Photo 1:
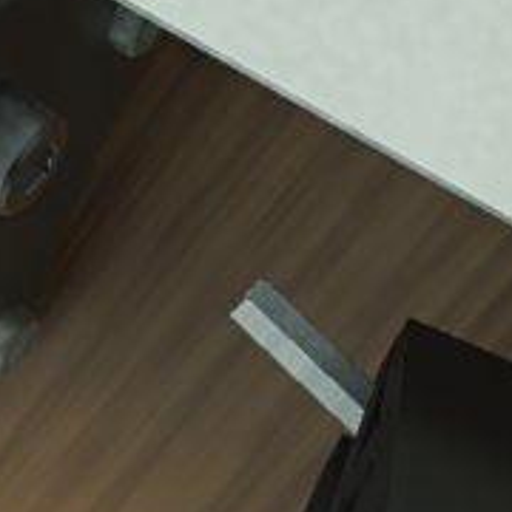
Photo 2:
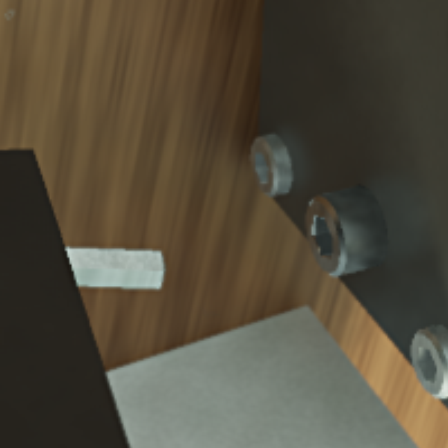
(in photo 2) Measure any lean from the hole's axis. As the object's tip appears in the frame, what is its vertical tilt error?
Tip tilted down

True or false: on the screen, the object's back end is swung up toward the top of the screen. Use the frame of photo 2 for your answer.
True

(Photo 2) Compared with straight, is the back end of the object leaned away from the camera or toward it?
Toward the camera

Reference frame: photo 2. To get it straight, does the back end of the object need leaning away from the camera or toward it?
Away from the camera

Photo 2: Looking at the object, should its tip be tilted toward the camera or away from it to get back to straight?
toward

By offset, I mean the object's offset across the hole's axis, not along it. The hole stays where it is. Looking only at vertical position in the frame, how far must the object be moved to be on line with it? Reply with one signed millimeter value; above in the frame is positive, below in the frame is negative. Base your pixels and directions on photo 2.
-1 mm

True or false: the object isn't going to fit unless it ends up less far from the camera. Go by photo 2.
True

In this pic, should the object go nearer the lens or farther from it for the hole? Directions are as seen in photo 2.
Nearer
